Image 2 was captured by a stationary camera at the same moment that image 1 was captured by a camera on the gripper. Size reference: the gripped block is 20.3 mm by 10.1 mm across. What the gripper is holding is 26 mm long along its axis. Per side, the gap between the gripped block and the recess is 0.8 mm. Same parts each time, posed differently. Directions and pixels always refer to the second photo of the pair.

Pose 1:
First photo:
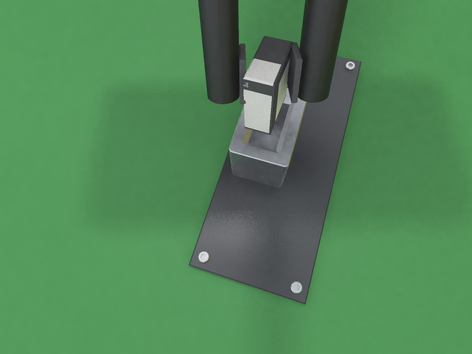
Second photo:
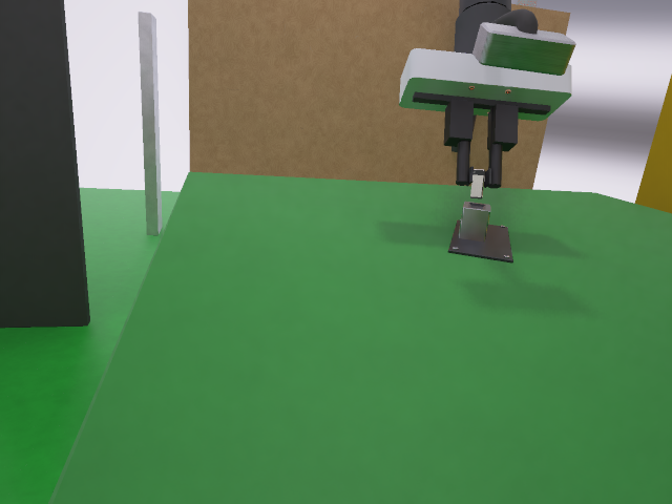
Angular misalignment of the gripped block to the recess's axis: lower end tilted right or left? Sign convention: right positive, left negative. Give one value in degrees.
4
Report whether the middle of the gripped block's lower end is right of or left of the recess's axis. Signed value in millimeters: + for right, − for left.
-2
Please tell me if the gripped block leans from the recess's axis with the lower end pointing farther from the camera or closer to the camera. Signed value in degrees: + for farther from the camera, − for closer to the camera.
-9
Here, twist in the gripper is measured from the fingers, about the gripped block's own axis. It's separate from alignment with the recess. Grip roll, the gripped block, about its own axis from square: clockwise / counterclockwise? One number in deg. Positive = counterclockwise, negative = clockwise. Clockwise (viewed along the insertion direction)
-21
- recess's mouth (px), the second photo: [477, 205]

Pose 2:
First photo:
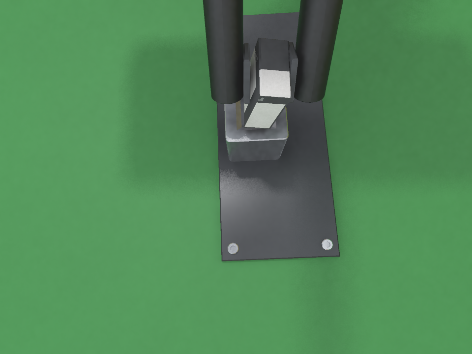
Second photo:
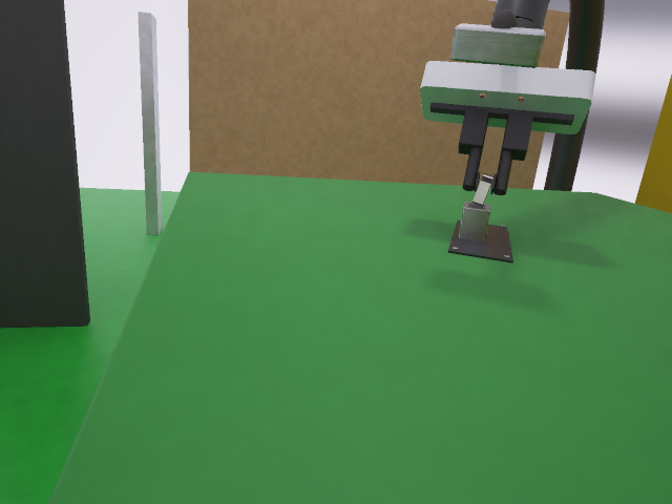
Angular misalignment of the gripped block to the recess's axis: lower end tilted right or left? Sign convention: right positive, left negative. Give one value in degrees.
-11
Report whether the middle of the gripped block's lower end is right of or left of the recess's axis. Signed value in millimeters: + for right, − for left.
0
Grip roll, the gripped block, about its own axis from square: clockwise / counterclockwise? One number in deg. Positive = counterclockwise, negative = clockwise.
0
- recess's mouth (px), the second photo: [477, 205]
